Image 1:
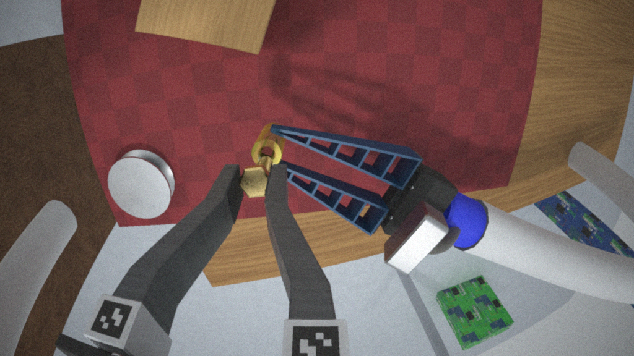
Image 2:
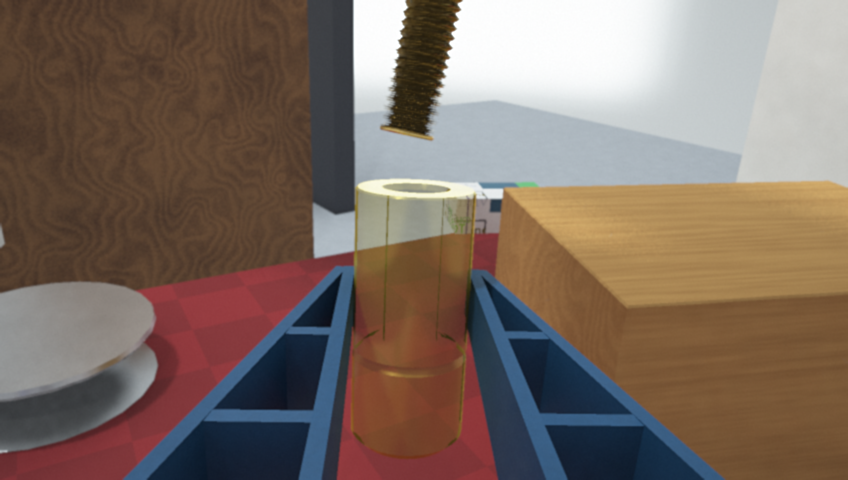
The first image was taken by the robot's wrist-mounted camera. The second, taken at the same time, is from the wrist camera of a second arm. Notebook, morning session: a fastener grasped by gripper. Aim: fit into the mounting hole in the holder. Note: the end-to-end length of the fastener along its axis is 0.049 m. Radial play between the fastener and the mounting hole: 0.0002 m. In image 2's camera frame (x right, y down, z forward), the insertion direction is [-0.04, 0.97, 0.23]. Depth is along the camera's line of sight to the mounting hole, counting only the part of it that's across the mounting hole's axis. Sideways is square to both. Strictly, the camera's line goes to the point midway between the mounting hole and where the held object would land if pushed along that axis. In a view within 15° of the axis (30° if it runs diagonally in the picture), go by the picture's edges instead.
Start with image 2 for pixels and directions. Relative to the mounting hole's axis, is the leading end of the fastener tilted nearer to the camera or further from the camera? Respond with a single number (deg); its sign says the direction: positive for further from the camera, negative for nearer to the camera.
-4
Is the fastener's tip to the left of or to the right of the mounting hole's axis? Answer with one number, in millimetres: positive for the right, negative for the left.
-2
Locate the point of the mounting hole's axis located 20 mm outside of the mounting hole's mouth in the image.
(421, 73)
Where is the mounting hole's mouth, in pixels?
(416, 187)
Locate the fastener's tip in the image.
(406, 135)
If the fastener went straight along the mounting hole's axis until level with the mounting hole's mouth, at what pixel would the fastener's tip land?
(404, 189)
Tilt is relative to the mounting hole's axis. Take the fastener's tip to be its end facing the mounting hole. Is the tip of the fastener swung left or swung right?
It's swung left.
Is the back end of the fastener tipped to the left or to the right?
right
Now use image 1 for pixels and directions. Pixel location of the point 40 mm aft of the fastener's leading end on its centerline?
(257, 178)
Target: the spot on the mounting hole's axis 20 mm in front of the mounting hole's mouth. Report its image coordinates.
(262, 165)
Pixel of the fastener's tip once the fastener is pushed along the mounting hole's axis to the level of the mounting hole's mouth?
(267, 158)
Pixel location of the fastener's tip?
(266, 163)
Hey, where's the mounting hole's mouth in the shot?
(266, 154)
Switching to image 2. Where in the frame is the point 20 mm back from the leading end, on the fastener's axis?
(430, 18)
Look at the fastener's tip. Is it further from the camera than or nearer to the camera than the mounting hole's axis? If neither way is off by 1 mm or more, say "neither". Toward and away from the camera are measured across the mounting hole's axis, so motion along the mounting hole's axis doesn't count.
Nearer
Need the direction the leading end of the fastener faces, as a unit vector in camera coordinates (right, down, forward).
[-0.21, 0.96, 0.16]
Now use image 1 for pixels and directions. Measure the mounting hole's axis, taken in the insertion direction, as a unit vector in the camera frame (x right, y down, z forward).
[-0.03, -0.43, 0.90]
